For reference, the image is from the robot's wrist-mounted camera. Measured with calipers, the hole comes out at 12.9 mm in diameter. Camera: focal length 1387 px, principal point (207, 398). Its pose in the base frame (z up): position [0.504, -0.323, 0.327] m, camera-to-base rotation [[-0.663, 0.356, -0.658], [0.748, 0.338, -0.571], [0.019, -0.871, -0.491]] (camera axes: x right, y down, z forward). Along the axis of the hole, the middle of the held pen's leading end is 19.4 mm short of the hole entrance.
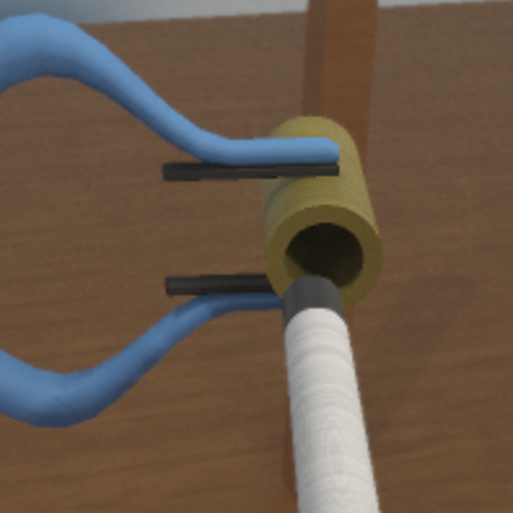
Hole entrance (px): (323, 260)
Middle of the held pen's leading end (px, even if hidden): (311, 300)
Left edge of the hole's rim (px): (284, 266)
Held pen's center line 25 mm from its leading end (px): (321, 378)
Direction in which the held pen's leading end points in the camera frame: [0.01, -0.48, 0.88]
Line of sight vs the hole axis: 23.1°
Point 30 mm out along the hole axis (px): (336, 342)
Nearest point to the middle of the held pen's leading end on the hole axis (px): (331, 311)
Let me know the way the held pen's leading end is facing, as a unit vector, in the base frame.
[-0.76, -0.65, -0.02]
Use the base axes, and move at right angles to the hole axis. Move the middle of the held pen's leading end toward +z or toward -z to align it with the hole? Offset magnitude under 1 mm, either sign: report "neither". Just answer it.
-z
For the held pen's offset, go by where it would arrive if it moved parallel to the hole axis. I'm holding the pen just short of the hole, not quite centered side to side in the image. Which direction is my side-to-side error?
Leftward.
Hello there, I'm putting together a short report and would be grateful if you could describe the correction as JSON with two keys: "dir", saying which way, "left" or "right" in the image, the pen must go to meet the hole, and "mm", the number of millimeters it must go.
{"dir": "right", "mm": 2.7}
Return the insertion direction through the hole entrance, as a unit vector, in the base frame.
[-0.76, -0.65, -0.02]
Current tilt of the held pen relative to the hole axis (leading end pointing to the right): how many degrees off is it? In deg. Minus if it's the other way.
0.0
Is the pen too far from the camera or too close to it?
Too close to the camera, by 2.2 mm.
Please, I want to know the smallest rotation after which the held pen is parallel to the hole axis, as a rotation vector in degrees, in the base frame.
[0, 0, 0]
